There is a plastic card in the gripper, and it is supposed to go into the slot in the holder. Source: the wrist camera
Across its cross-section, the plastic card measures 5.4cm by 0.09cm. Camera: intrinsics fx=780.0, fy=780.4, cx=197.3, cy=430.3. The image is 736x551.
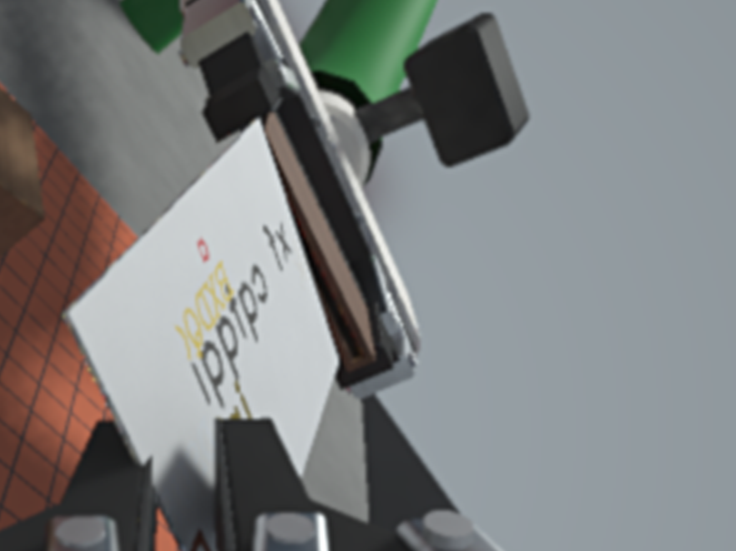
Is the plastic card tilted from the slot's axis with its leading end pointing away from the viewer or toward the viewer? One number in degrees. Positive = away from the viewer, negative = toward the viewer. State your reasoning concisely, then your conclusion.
Leading end at (299, 248)
50 mm back along its center line: (237, 366)
If it were straight, that would be at (296, 346)
The difference has a component of 23.4 px away from the viewer
At about 5.9 px/mm, that's 23.4 / 5.9 = 4.0 mm
Its tail end leans asin(4.0 / 50) = 5° that way, so its leading end points toward the viewer
=> -5

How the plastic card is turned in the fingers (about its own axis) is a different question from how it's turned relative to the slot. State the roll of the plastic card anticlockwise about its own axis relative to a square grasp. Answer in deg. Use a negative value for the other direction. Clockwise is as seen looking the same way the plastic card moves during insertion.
+22

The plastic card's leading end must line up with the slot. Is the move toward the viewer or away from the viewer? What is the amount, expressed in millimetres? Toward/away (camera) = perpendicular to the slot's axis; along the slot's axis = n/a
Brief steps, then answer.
Leading end at (299, 248), slot at (309, 259)
Gap along the axis ≈ 17.3 mm
Pushed straight in, it lands at (300, 226)
Its miss has a component of 33.7 px toward the viewer
Scale that way ≈ 4.31 px/mm
Offset = 33.7 / 4.31 = 7.8 mm
=> 7.8 mm away

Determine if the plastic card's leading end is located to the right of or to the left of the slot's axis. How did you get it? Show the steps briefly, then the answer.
Leading end at (299, 248), slot at (309, 259)
Gap along the axis ≈ 17.3 mm
Pushed straight in, it lands at (300, 226)
Its miss has a component of 9.2 px to the left
Scale that way ≈ 4.41 px/mm
Offset = 9.2 / 4.41 = 2.1 mm
=> left

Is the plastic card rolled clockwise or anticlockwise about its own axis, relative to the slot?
clockwise

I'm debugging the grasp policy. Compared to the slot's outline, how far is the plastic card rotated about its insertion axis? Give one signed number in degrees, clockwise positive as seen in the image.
8°
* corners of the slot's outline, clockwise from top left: (250, 152), (259, 147), (361, 355), (353, 359)
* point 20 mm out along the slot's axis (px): (309, 289)
